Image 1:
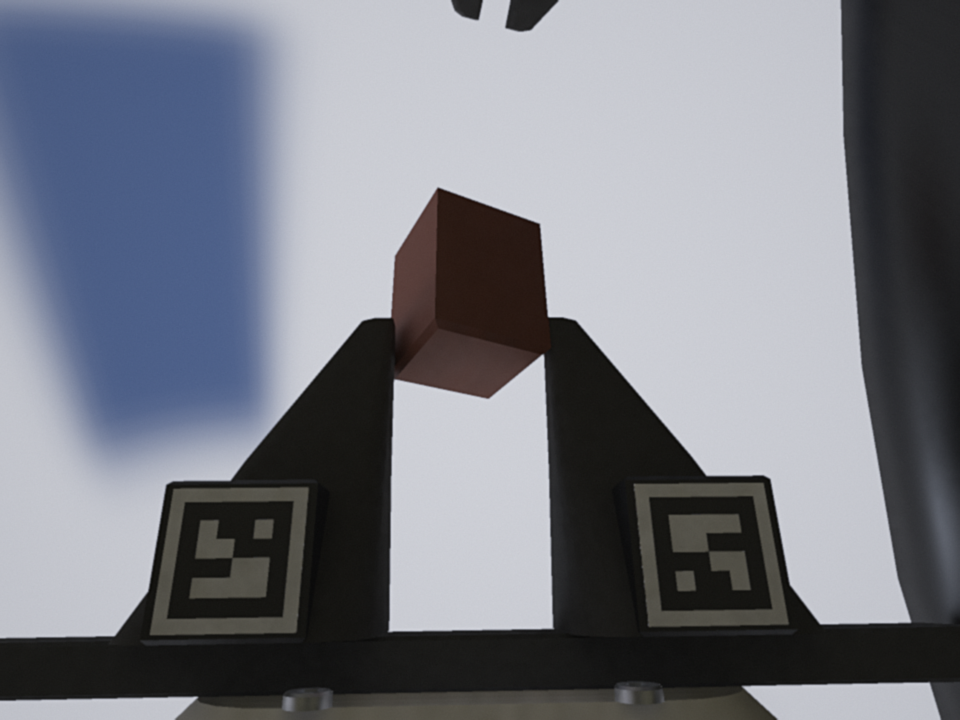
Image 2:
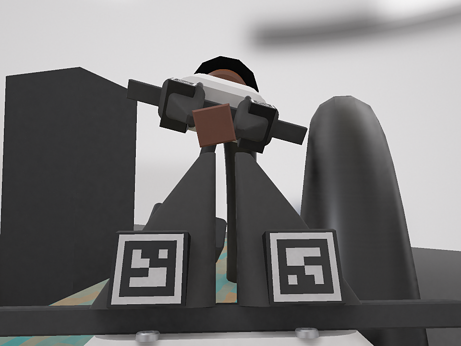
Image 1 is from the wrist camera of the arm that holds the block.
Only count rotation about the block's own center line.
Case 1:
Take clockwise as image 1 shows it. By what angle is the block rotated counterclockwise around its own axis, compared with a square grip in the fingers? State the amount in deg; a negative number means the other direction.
-26
